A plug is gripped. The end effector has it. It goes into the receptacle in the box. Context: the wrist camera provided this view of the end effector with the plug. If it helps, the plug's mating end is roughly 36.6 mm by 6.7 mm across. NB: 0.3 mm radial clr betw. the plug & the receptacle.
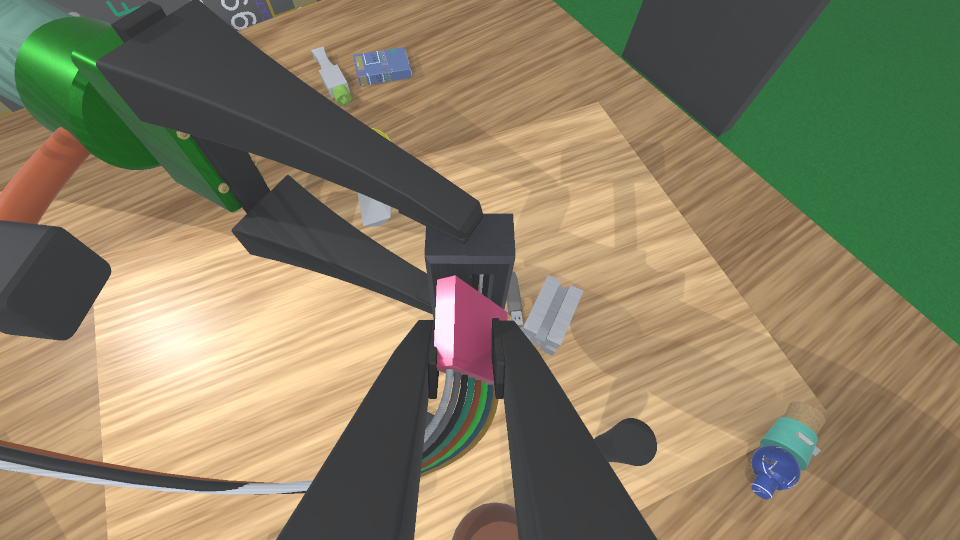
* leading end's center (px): (475, 296)
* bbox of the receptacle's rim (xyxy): [469, 274, 494, 318]
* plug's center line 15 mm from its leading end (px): (475, 339)
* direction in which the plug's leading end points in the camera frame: [0.00, -0.90, 0.43]
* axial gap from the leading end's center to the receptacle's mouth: 3.2 mm
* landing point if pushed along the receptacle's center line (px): (475, 288)
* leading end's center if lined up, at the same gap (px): (480, 307)
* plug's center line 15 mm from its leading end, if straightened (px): (475, 338)

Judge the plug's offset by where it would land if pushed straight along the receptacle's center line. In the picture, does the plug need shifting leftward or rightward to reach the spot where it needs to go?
It needs shifting rightward.

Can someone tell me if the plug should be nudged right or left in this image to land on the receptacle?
It should be nudged right.

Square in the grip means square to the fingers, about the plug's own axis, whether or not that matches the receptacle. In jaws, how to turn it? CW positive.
+30.8°

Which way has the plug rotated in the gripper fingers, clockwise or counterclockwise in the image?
Counterclockwise

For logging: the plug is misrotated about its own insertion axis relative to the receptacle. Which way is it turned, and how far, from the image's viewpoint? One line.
counterclockwise 30.7 degrees

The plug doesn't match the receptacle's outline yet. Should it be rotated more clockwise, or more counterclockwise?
It should be rotated more clockwise.

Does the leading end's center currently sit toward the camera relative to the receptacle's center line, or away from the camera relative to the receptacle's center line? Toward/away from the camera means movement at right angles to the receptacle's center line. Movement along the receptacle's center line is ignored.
toward

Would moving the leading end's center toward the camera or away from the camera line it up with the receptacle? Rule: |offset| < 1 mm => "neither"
away

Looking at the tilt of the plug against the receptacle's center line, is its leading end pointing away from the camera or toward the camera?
toward
